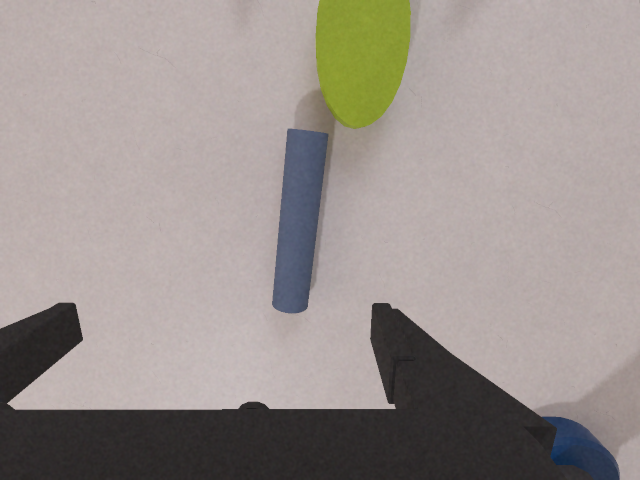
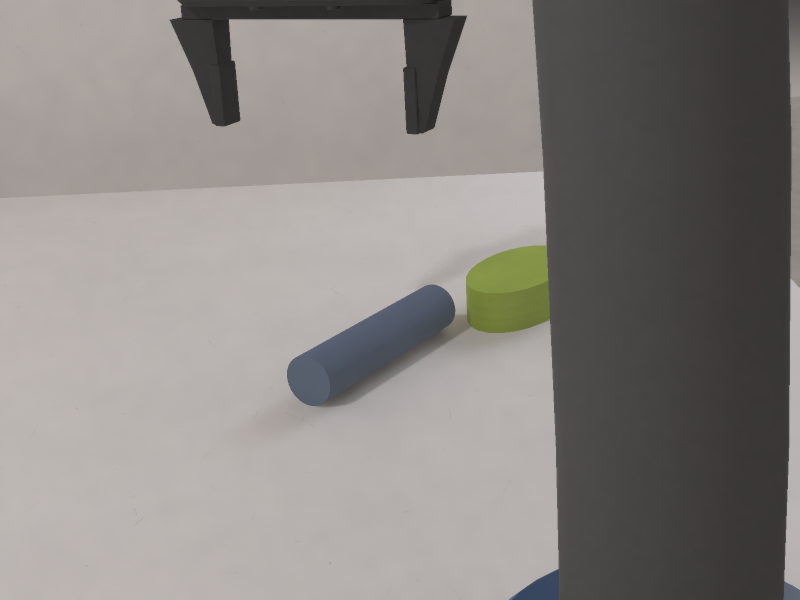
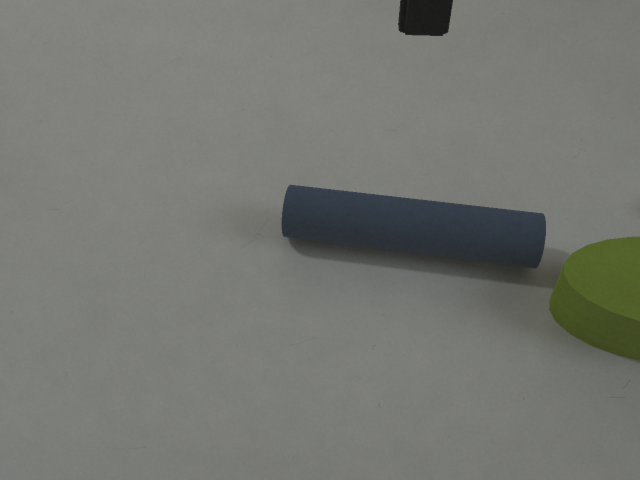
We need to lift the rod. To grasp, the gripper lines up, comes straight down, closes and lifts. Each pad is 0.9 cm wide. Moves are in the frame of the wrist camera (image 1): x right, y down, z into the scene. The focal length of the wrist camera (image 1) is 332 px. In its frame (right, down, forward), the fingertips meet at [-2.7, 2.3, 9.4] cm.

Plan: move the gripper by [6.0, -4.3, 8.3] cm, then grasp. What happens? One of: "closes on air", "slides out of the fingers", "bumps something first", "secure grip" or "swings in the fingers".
bumps something first
